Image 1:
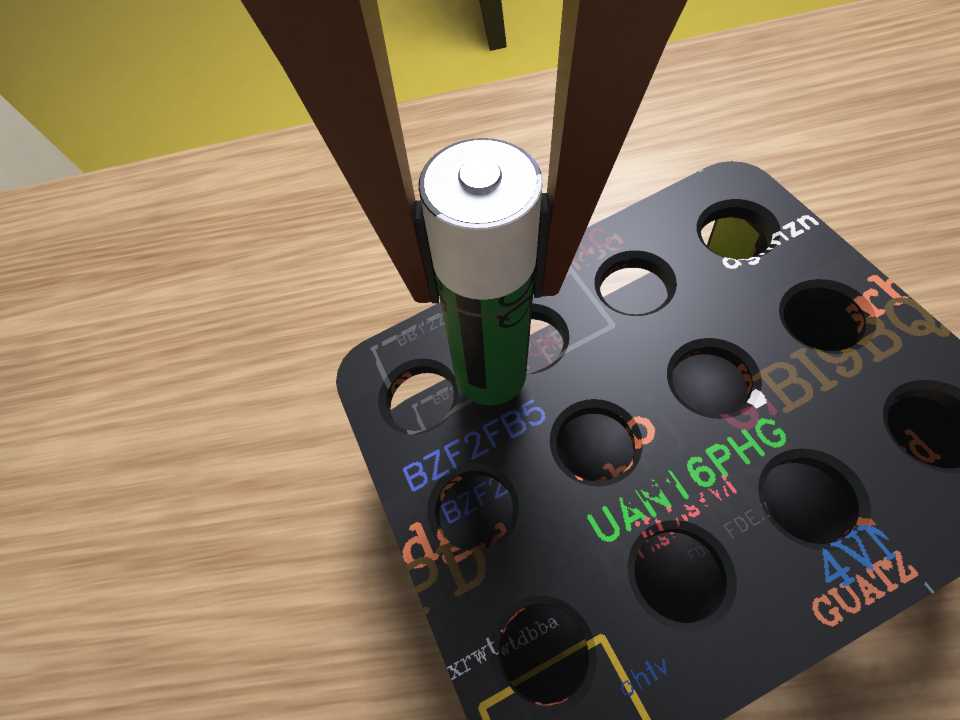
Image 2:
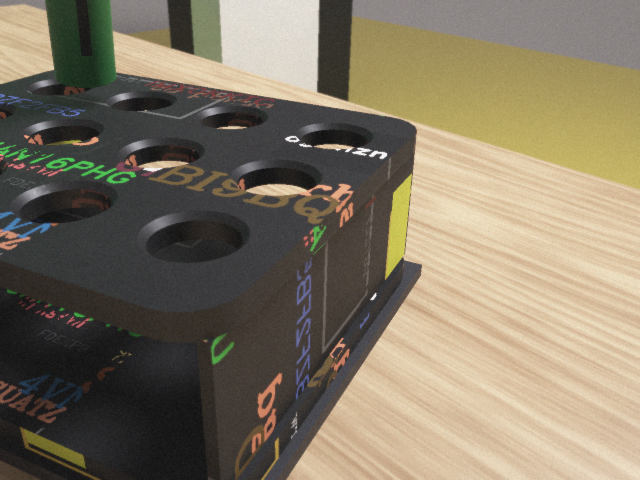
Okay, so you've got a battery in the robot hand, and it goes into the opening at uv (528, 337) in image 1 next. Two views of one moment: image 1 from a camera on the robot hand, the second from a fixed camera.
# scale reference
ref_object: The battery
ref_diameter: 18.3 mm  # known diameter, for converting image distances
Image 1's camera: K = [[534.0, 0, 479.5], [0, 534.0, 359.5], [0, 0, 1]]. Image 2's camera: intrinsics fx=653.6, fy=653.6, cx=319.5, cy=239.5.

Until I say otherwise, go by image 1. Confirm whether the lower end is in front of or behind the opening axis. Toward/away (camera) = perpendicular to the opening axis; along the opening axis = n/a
in front
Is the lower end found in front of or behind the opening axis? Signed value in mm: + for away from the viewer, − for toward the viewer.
-11
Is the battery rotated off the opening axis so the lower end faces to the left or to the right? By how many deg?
7° left
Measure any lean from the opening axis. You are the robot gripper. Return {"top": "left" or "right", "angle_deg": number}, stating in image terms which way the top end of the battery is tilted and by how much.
{"top": "right", "angle_deg": 7}
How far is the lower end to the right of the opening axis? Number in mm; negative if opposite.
-12
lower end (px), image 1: (490, 372)
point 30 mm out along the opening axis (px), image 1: (518, 272)
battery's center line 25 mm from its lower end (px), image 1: (487, 321)
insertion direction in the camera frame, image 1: [0.16, 0.45, 0.88]
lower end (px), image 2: (86, 78)
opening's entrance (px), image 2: (141, 100)
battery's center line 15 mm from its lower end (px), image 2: (81, 30)
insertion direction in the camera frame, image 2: [-0.02, 0.88, 0.47]
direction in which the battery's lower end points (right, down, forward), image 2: [-0.09, 0.83, 0.55]
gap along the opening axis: 7 mm
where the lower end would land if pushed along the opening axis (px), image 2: (89, 100)
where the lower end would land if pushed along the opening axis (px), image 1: (494, 384)
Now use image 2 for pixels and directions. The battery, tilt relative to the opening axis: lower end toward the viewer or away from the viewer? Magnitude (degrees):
6° away
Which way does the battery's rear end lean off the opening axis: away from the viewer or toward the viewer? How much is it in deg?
6° toward
